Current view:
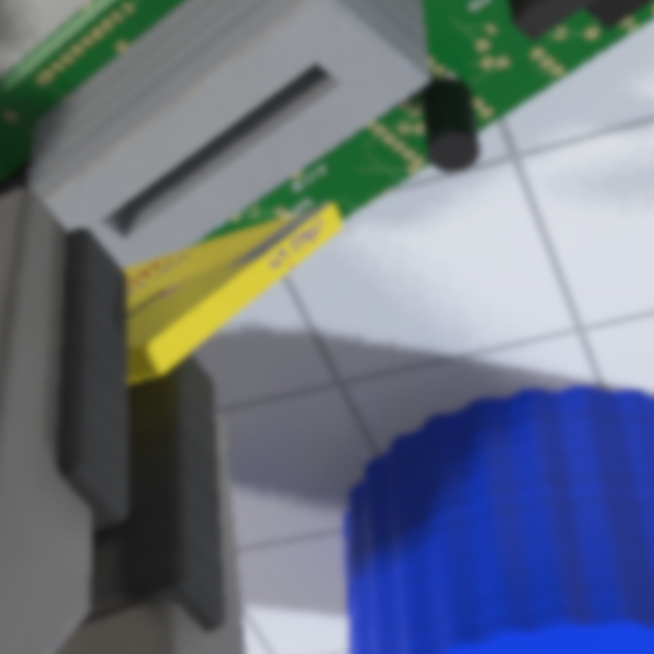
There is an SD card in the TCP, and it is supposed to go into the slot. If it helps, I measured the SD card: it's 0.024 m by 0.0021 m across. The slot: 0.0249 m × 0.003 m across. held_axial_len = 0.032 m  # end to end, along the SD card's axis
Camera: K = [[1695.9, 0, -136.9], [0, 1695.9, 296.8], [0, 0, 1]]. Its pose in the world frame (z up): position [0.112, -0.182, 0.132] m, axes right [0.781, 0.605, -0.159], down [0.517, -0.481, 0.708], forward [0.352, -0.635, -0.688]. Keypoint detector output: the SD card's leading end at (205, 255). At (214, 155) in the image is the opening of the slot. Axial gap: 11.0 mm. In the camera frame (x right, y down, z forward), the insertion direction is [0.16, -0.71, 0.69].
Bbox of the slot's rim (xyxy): [99, 62, 341, 239]
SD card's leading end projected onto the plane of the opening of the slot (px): (208, 166)
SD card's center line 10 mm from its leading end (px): (150, 294)
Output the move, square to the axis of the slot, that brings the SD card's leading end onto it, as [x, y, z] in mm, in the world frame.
[-0.5, 1.2, 0.0]
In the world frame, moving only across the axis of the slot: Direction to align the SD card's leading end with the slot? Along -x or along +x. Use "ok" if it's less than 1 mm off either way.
ok
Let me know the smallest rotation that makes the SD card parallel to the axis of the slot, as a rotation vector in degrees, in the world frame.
[-1, 33, 0]
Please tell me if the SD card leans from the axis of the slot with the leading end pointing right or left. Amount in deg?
23.6° right
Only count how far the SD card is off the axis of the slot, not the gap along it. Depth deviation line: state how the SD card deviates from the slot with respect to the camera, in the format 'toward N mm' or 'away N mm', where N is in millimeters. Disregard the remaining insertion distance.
away 1 mm
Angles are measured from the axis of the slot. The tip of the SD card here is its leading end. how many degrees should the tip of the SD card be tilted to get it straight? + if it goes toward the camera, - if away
+24.0°
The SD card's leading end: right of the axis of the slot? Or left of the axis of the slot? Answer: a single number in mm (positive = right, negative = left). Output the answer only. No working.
-1
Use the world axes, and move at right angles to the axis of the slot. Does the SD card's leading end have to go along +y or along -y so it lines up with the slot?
+y
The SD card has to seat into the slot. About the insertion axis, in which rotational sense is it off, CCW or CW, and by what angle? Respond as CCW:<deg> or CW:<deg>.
CW:14.8
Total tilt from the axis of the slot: 33.2°
